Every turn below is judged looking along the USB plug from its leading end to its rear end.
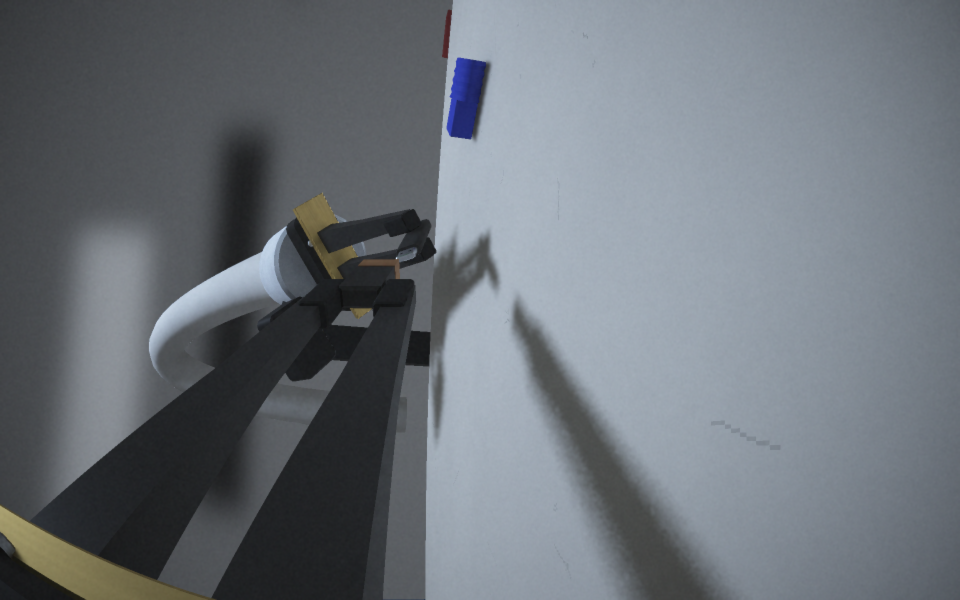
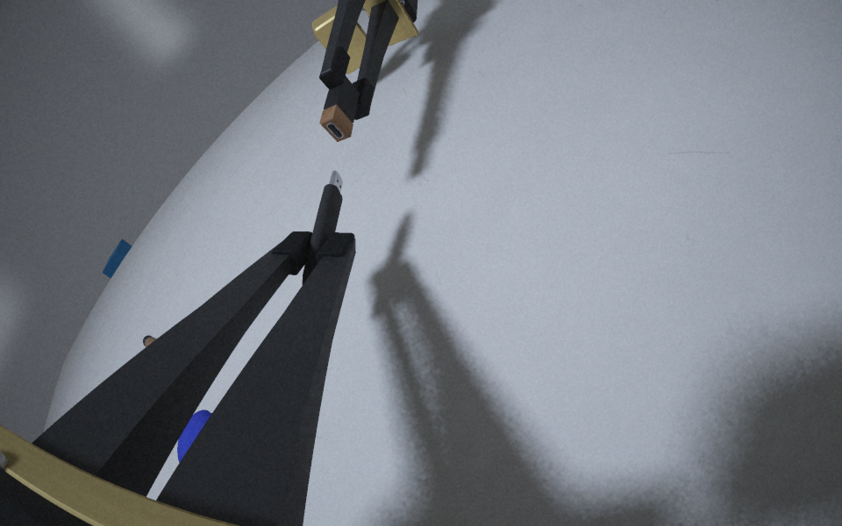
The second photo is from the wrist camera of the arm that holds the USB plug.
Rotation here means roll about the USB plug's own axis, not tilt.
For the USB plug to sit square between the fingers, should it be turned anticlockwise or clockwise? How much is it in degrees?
Anticlockwise, 7 degrees

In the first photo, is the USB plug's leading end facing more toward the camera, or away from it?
Toward
